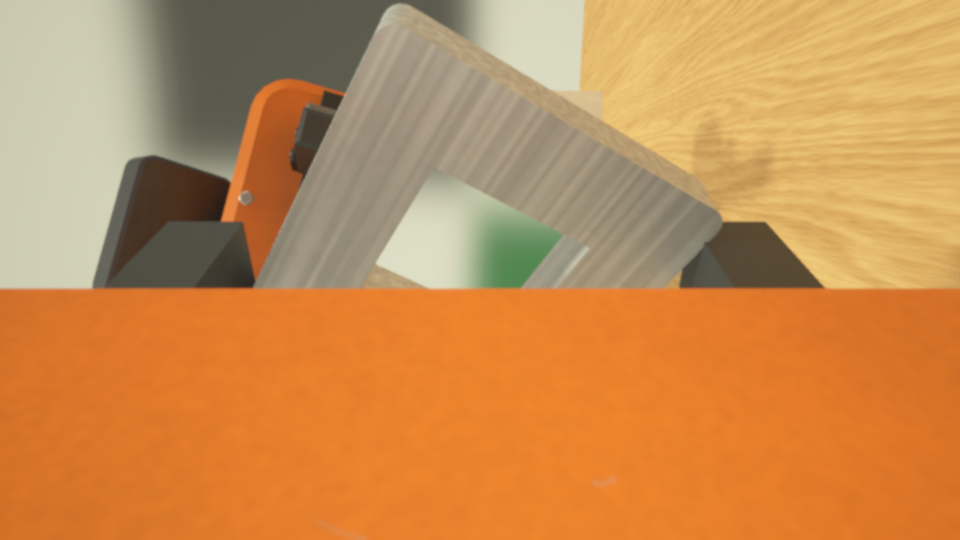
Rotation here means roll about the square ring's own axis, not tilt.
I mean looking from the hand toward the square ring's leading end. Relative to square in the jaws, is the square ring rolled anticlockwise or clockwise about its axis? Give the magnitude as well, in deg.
clockwise, 30.6 deg
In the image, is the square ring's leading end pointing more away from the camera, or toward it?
away
